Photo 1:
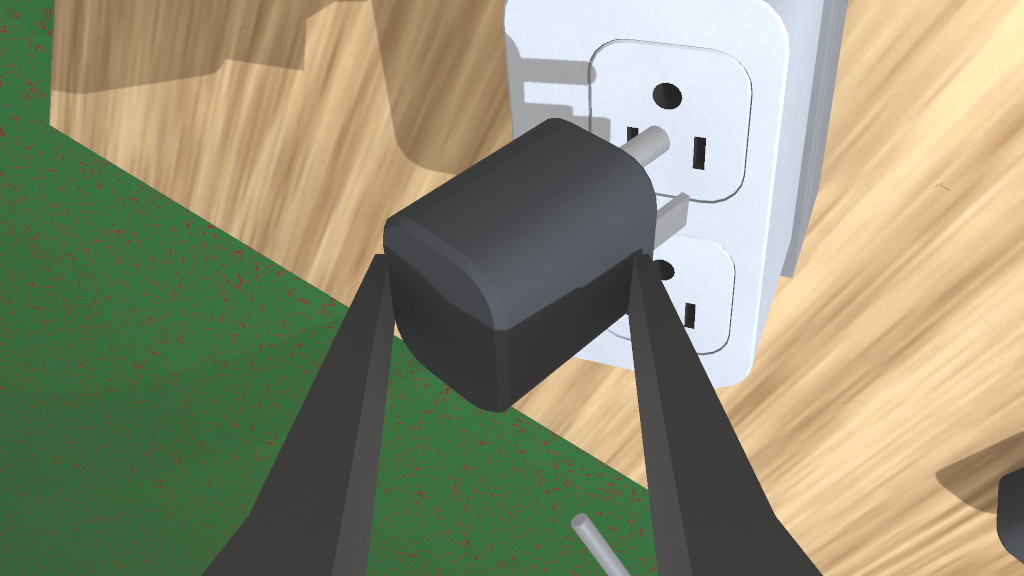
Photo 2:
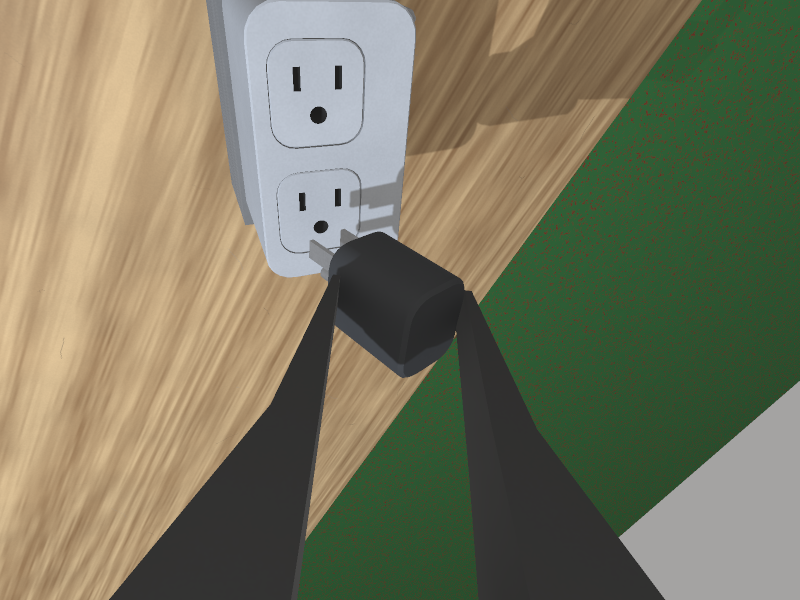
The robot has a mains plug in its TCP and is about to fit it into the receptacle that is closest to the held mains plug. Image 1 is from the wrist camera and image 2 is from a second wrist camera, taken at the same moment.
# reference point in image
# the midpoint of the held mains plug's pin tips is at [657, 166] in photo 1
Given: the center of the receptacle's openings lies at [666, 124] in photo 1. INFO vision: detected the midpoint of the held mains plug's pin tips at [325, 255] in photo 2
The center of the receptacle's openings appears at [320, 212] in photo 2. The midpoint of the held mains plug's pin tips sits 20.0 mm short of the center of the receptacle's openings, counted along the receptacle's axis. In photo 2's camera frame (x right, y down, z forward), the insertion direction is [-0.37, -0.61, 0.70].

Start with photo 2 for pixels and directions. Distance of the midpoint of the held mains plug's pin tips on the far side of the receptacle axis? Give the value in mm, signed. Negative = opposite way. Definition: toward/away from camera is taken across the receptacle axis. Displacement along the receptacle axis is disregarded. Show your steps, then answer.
Photo 2: tip at [325, 255], receptacle at [320, 212]
Photo 1: tip at [657, 166], receptacle at [666, 124]
Let g be the gap along the axis, d the offset away from photo 2's camera, and s the offset to the right in photo 2
s ≈ -5.3 mm
In photo 2 it looks 13.1 mm out along the axis: 0.55 g + 0.84 d + 0.02 s = 13.1
In photo 1 it looks 6.7 mm out along the axis: 0.57 g - 0.59 d + 0.57 s = 6.7
Solving: g = 19.9 mm, d = 2.7 mm
=> 2.7

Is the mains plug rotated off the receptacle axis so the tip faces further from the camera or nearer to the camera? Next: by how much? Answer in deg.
8° nearer

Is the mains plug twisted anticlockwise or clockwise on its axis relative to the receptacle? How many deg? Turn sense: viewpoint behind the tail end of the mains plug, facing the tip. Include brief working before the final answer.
Across its tip, its midline runs from [324, 276] to [326, 234]
Matched to the receptacle, that would run from [326, 275] to [325, 234]
So it's rolled about 4° clockwise
=> 4° clockwise

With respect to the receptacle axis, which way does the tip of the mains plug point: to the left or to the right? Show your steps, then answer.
Tip at [325, 255]
30 mm back along its center line: [388, 299]
If it were straight, that would be at [354, 313]
The difference has a component of 37.4 px to the right
At about 3.39 px/mm, that's 37.4 / 3.39 = 11.0 mm
Its tail end leans asin(11.0 / 30) = 22° that way, so its tip points to the left
=> Left
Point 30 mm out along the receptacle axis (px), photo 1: [616, 219]
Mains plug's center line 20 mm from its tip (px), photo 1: [576, 225]
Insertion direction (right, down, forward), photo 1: [0.37, -0.63, 0.68]
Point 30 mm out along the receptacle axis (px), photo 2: [346, 259]
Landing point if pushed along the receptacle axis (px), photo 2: [310, 225]
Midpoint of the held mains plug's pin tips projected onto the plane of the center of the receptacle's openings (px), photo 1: [688, 106]

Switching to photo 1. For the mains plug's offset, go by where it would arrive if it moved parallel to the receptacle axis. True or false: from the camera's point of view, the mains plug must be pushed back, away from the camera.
True

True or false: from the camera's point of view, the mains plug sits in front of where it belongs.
True
